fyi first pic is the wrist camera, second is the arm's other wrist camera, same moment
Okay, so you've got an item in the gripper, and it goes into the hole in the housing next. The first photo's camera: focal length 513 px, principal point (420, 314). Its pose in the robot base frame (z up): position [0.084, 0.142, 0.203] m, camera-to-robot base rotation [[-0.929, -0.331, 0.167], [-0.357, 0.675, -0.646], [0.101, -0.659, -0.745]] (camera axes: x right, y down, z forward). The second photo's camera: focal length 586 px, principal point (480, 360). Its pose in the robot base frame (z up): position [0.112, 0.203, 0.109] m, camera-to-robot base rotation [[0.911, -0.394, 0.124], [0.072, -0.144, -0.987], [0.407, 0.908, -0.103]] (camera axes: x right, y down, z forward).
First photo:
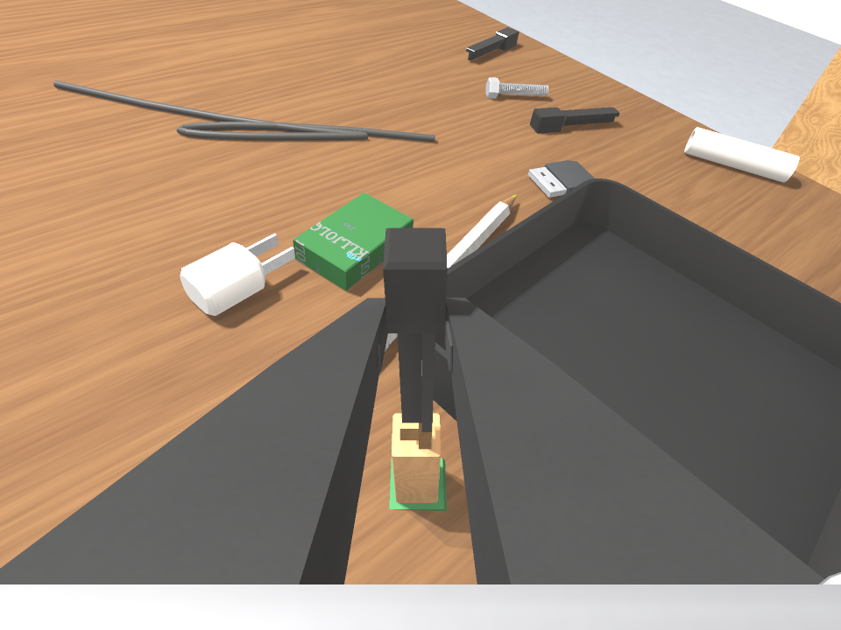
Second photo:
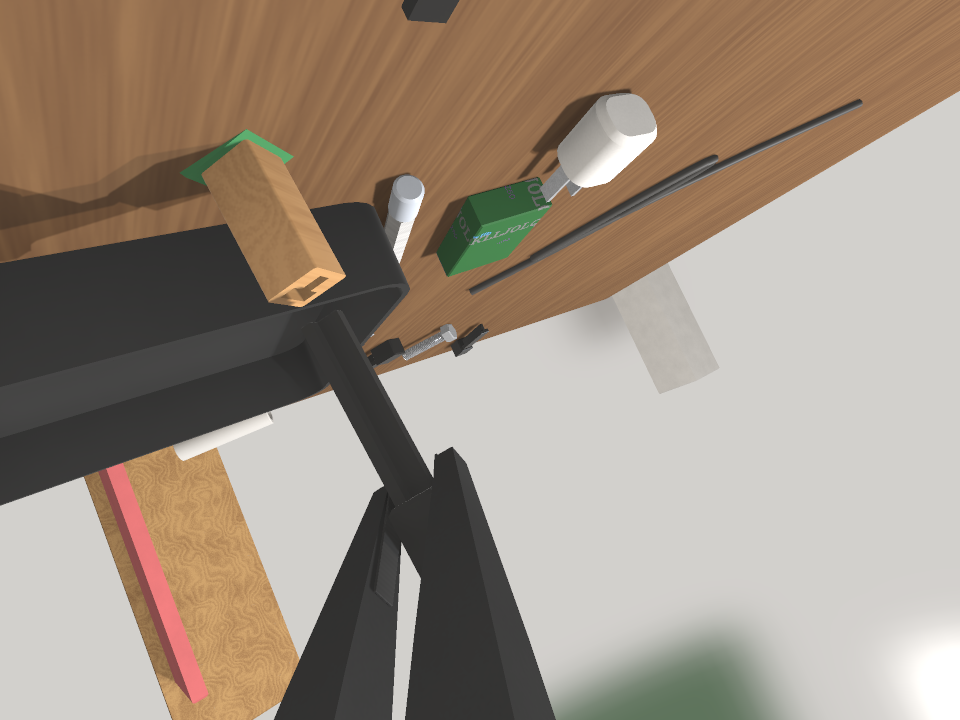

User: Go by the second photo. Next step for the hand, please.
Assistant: It's lined up and straight, so guide it straight in.
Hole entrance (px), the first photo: (416, 434)
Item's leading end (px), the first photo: (417, 419)
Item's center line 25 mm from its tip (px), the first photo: (416, 369)
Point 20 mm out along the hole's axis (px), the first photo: (415, 398)
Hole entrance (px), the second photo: (308, 288)
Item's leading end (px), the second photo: (324, 318)
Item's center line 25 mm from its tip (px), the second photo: (374, 411)
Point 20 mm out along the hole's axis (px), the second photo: (348, 361)
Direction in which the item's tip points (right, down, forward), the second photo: [-0.49, -0.86, 0.13]
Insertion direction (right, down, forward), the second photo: [-0.49, -0.86, 0.13]
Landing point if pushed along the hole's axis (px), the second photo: (308, 289)
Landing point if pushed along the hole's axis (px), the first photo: (417, 433)
